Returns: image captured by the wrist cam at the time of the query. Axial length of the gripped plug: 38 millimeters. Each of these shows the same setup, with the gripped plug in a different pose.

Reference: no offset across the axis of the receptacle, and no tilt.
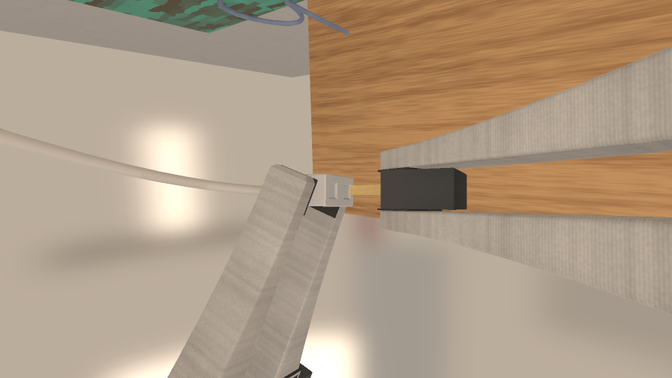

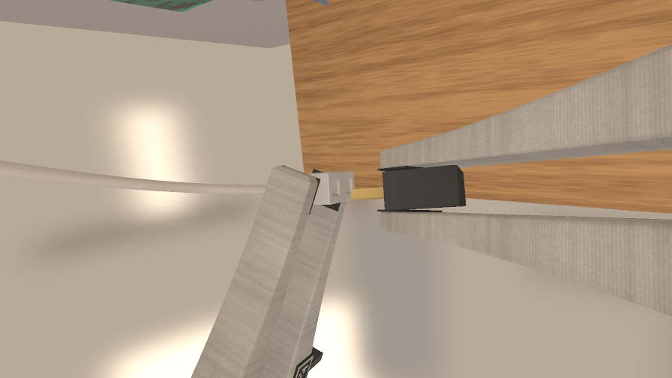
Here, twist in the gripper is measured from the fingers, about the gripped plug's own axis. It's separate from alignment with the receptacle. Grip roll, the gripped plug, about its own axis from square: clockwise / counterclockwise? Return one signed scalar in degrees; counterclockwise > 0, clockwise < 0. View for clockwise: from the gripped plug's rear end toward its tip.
0

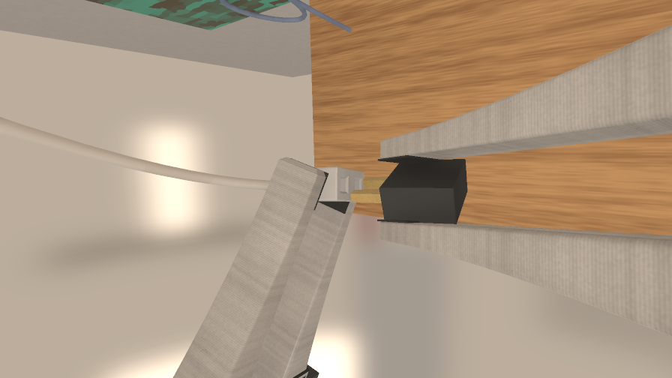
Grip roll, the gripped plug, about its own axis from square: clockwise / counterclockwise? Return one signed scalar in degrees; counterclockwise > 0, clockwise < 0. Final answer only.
28

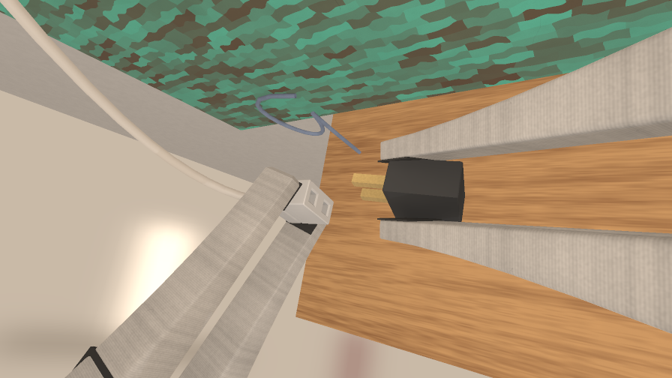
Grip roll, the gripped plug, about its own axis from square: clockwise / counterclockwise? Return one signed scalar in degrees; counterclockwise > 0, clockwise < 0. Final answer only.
-25

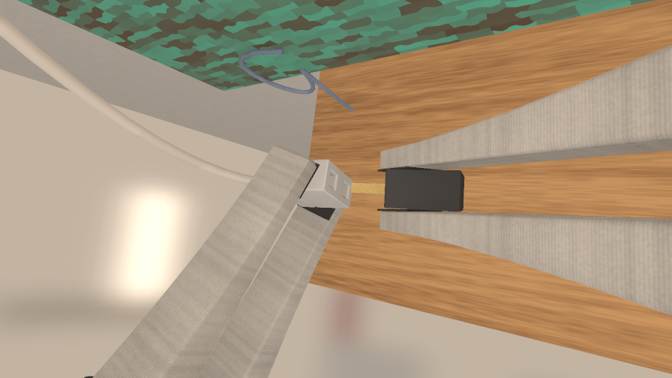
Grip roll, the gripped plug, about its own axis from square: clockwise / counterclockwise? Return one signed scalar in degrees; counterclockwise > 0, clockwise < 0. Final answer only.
0

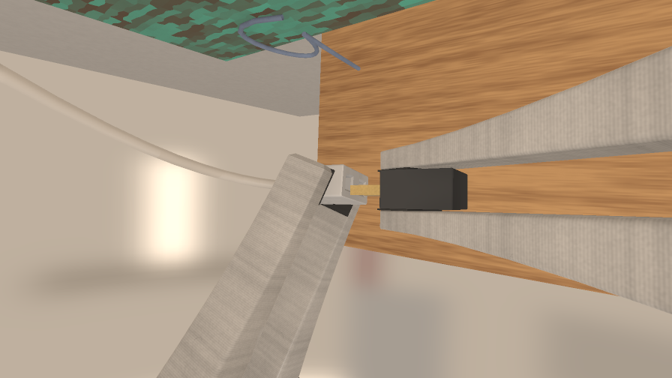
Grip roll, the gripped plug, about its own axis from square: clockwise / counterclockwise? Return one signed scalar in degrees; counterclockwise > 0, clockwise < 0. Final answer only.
0

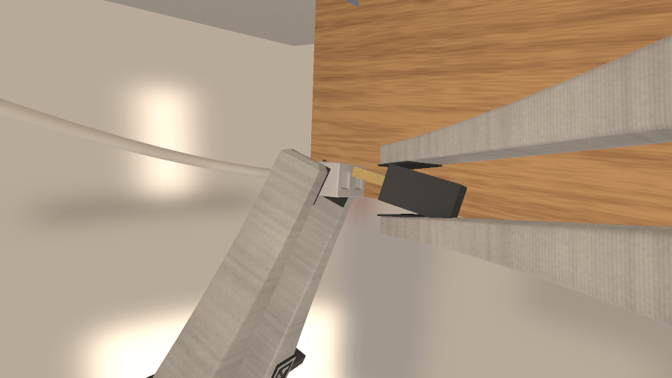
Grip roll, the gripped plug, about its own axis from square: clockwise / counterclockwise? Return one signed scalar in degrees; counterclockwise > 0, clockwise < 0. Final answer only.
1

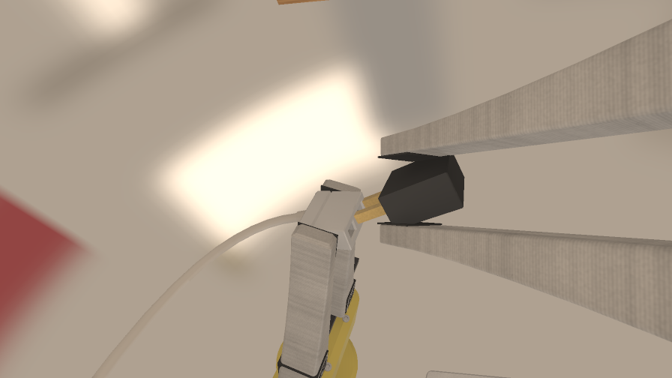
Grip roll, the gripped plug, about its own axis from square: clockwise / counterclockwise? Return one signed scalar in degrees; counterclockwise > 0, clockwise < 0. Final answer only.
28
